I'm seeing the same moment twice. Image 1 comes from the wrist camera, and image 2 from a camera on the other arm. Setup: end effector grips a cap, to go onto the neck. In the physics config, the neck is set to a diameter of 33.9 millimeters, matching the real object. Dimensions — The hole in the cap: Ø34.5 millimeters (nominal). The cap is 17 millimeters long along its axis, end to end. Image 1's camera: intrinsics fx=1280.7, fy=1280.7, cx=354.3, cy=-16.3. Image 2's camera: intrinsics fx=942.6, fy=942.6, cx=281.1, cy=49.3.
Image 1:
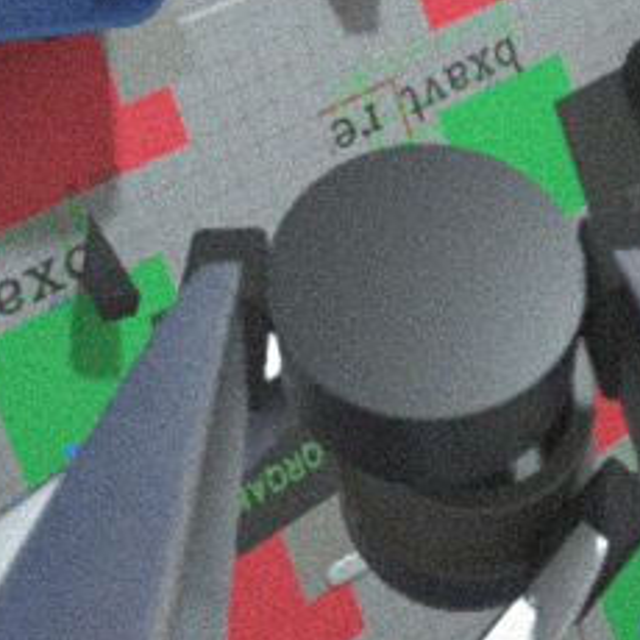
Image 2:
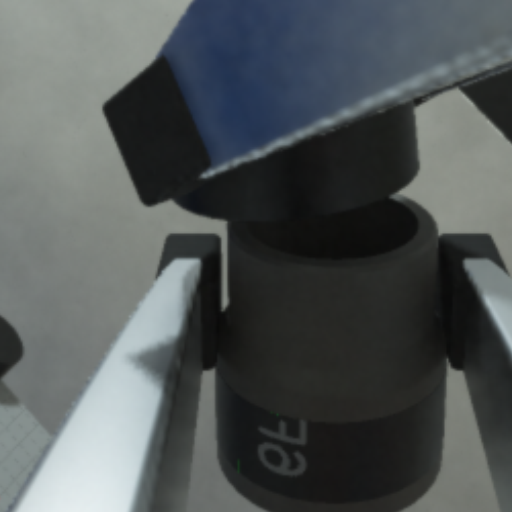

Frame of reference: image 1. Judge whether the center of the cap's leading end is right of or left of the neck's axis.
Left

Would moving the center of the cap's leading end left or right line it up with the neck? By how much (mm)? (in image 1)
6.6 mm right

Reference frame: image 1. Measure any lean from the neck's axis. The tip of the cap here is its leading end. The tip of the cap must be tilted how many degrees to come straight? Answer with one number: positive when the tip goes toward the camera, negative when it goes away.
-7°

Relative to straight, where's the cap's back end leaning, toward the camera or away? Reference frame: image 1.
It's leaning away from the camera.

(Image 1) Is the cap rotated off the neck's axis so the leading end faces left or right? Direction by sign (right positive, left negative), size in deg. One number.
3

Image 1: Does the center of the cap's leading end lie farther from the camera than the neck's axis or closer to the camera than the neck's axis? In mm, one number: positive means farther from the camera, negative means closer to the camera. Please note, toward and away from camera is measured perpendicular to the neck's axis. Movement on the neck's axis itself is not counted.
1.3

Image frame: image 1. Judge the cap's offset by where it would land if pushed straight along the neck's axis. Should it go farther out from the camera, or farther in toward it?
Farther in toward the camera, 1.3 mm.
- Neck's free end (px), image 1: (471, 384)
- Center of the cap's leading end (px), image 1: (426, 342)
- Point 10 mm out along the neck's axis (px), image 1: (475, 354)
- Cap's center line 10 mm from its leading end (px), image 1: (424, 301)
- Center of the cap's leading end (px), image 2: (294, 176)
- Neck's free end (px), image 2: (331, 220)
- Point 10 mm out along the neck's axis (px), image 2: (332, 161)
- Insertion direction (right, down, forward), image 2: [0.00, 0.97, 0.24]
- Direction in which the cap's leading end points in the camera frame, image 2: [0.11, 0.98, 0.18]
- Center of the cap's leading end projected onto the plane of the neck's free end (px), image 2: (294, 227)
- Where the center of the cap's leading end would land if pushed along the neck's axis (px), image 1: (424, 368)

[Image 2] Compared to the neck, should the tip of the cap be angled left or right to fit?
Left.

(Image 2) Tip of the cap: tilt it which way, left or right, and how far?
7° to the left
